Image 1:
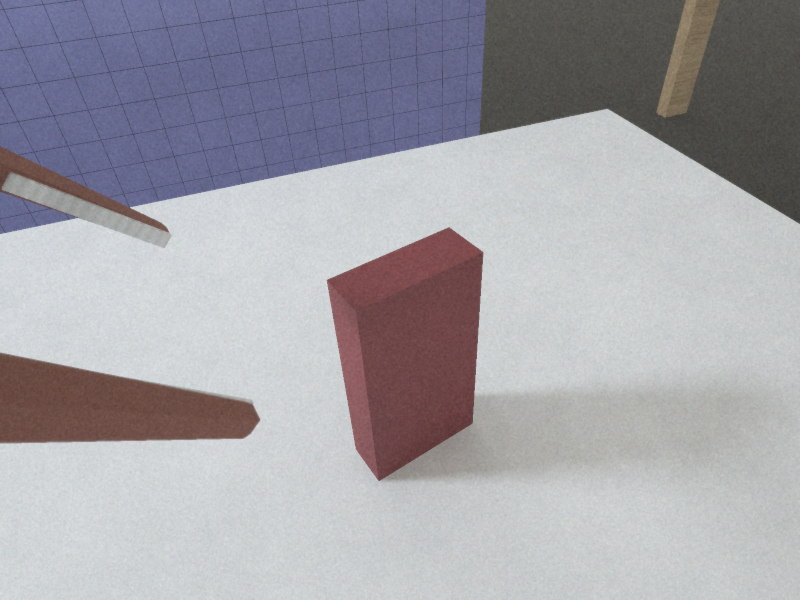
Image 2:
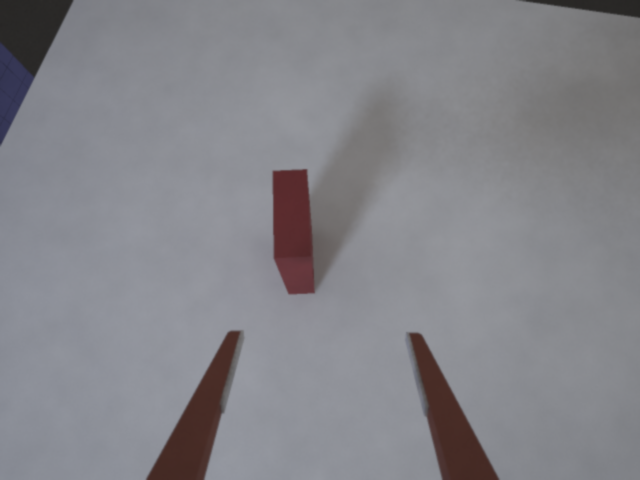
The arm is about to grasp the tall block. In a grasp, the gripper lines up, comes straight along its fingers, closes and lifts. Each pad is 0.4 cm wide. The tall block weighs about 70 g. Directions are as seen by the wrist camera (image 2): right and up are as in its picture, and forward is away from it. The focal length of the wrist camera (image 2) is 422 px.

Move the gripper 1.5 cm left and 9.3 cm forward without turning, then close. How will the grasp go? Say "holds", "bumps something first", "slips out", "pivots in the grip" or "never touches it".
never touches it
